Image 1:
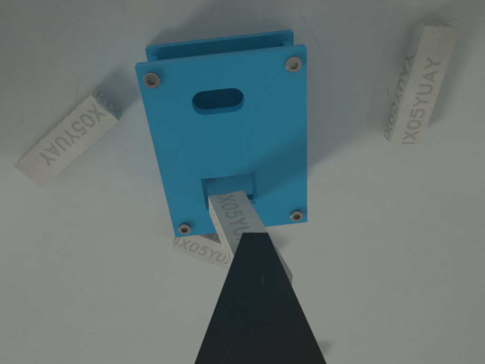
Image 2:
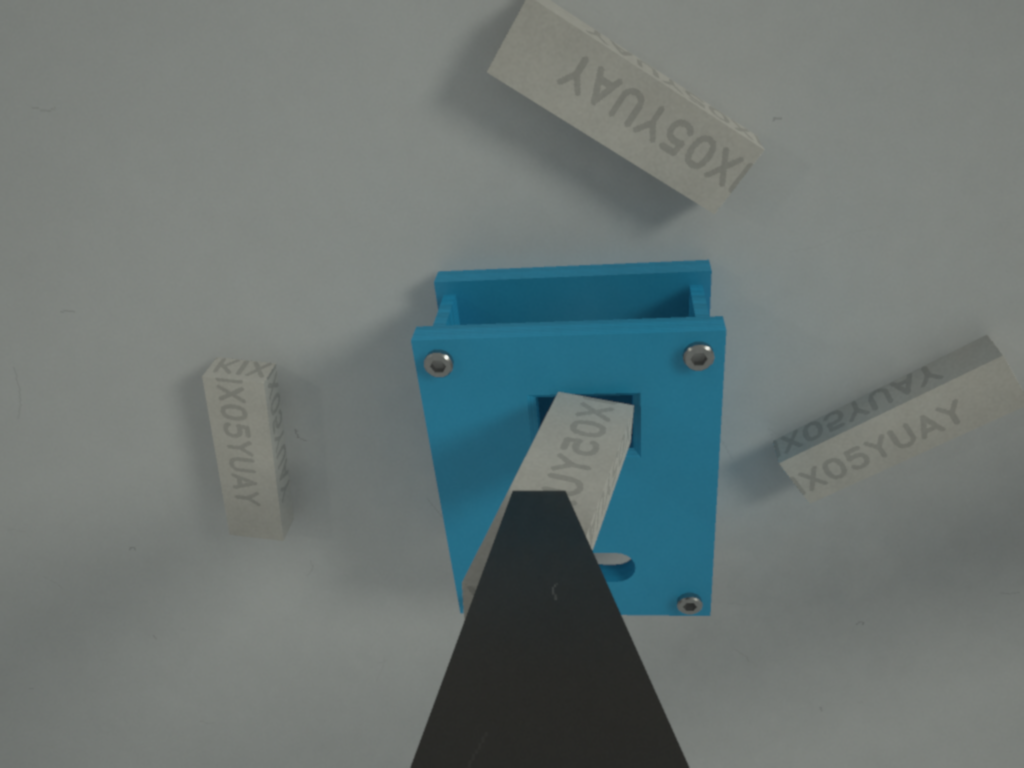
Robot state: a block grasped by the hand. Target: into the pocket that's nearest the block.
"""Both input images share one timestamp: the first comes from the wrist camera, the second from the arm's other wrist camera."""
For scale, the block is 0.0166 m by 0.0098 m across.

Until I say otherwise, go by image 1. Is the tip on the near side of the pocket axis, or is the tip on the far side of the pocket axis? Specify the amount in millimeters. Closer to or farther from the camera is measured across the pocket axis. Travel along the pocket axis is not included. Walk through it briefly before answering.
Image 1: tip at (226, 202), pocket at (230, 191)
Image 2: tip at (594, 416), pocket at (585, 427)
Let g be the gap along the axis, d the offset away from image 1's camera, and s the offset to the right in image 1
s ≈ -2.1 mm
In image 1 it looks 4.9 mm out along the axis: 0.55 g + 0.83 d + 0.01 s = 4.9
In image 2 it looks -2.4 mm out along the axis: 0.59 g - 0.81 d + 0.02 s = -2.4
Solving: g = 2.2 mm, d = 4.5 mm
Final answer: 4.5 mm to the far side

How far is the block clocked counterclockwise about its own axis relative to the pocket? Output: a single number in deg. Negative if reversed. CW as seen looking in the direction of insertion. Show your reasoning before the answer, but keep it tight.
Across its tip, its midline runs from (208, 205) to (243, 199)
Matched to the pocket, that would run from (208, 206) to (243, 197)
So it's rolled about 5° clockwise
Final answer: -5

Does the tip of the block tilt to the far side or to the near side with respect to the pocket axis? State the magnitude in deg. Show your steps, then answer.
Tip at (226, 202)
20 mm back along its center line: (238, 227)
If it were straight, that would be at (227, 229)
The difference has a component of 0.5 px to the near side
At about 1.85 px/mm, that's 0.5 / 1.85 = 0.3 mm
Its rear end leans asin(0.3 / 20) = 1° that way, so its tip points to the far side
Final answer: 1 deg to the far side

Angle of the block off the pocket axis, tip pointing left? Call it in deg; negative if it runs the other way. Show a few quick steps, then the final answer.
Tip at (226, 202)
20 mm back along its center line: (238, 227)
If it were straight, that would be at (227, 229)
The difference has a component of 10.8 px right
At about 2.36 px/mm, that's 10.8 / 2.36 = 4.6 mm
Its rear end leans asin(4.6 / 20) = 13° that way, so its tip points left
Final answer: 13

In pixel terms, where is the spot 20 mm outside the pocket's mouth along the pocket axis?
(232, 217)

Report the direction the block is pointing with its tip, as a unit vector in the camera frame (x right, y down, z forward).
[-0.30, -0.49, 0.82]

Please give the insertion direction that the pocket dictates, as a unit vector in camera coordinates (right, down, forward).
[-0.07, -0.53, 0.84]

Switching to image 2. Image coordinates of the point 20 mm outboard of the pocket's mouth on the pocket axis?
(582, 485)

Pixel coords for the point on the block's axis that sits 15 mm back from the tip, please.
(576, 458)

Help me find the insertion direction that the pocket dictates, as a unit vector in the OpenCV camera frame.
[0.10, -0.55, 0.83]

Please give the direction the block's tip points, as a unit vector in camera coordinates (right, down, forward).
[0.32, -0.54, 0.78]

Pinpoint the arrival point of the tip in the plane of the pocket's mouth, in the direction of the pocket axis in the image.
(594, 411)

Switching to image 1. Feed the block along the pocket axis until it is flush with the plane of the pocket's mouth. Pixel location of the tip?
(226, 199)
